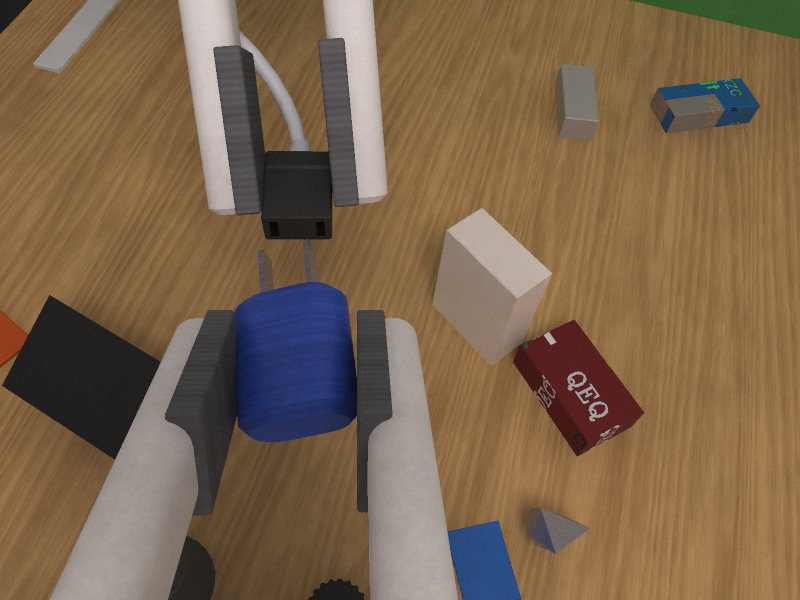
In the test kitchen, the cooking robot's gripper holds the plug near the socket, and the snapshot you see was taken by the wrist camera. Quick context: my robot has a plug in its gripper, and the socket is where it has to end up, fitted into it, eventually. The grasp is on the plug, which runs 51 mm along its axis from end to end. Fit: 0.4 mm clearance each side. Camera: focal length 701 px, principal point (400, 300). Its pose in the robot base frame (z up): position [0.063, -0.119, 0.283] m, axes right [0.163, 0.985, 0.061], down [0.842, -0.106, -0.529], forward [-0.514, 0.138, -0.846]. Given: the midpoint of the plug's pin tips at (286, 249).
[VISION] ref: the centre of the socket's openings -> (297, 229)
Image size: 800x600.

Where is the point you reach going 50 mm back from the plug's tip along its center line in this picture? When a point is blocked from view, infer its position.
(300, 425)

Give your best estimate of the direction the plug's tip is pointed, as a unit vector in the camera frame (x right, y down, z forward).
[-0.14, -0.88, 0.46]

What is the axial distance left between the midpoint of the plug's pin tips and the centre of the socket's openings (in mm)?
7 mm

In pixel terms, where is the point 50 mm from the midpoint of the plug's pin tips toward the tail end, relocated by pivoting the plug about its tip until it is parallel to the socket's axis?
(279, 427)

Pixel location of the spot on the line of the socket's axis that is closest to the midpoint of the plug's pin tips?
(296, 250)

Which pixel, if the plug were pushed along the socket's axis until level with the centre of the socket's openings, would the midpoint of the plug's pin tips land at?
(287, 228)

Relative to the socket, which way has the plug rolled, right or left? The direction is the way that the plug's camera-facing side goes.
left

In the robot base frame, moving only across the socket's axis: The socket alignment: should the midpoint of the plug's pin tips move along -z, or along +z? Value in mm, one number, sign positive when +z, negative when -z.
0

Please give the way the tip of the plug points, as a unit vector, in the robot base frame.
[-1.00, 0.02, 0.06]

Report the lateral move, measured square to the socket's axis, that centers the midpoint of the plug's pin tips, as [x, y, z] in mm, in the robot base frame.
[0.3, 2.6, -0.2]

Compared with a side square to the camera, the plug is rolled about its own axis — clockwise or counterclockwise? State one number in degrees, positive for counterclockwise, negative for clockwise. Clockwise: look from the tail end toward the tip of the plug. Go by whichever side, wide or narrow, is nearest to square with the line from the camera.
+18

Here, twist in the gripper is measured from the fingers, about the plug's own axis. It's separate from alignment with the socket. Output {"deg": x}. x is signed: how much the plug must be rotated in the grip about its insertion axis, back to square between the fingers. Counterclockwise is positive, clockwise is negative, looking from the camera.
{"deg": -16}

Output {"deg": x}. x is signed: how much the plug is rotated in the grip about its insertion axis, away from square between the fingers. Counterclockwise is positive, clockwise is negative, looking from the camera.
{"deg": 16}

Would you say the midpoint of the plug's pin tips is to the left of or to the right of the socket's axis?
left

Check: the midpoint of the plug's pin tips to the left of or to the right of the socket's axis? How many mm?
left, 3 mm
